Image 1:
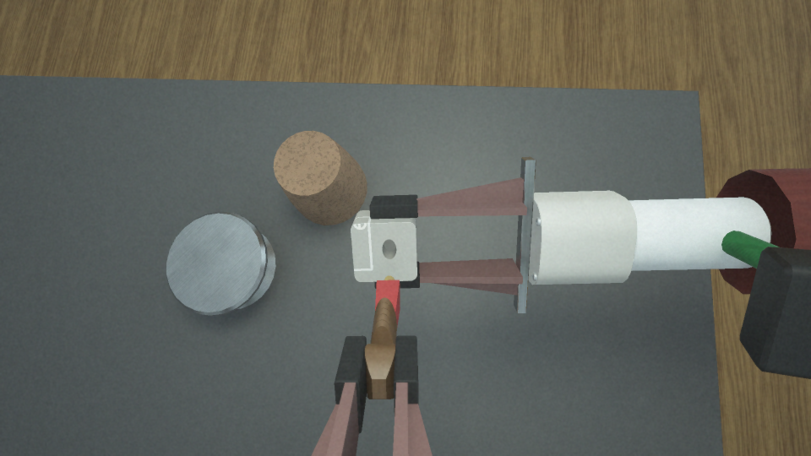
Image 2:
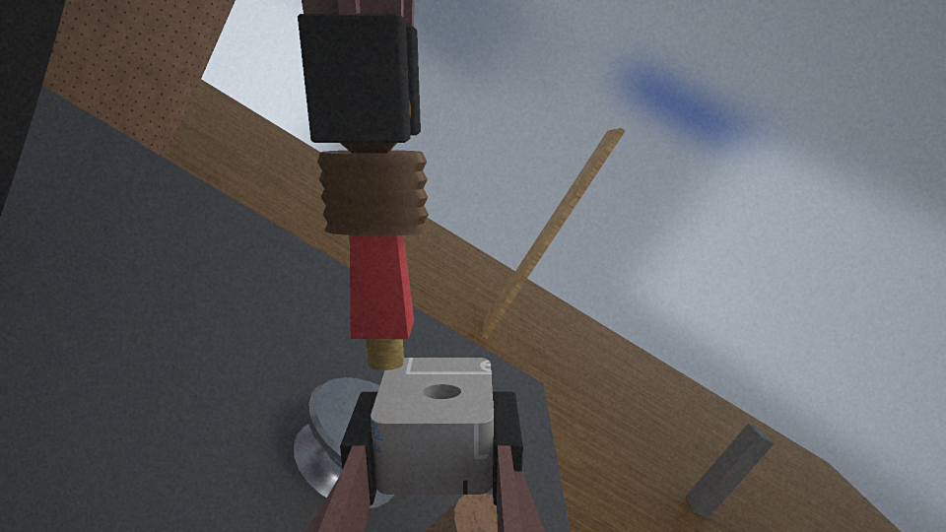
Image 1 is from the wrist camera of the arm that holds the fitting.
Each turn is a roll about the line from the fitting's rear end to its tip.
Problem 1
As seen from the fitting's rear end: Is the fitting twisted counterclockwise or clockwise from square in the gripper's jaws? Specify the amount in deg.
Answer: 0.0 degrees
